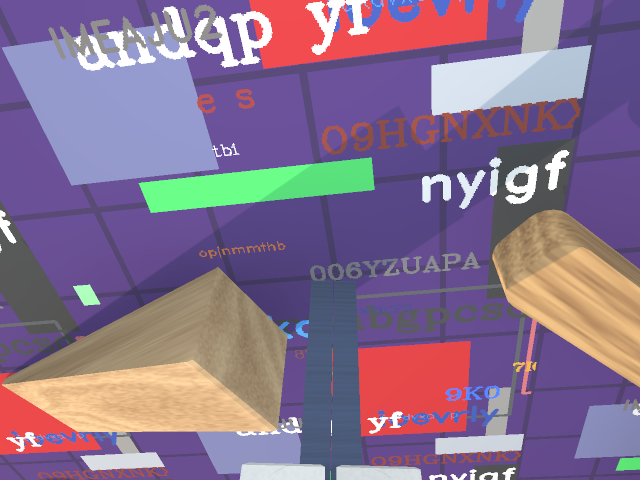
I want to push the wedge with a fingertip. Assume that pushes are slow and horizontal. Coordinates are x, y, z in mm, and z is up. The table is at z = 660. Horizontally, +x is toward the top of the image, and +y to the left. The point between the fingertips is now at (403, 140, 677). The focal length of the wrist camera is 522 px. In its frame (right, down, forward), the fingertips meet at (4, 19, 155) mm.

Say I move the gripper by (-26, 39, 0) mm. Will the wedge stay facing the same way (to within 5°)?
Yes
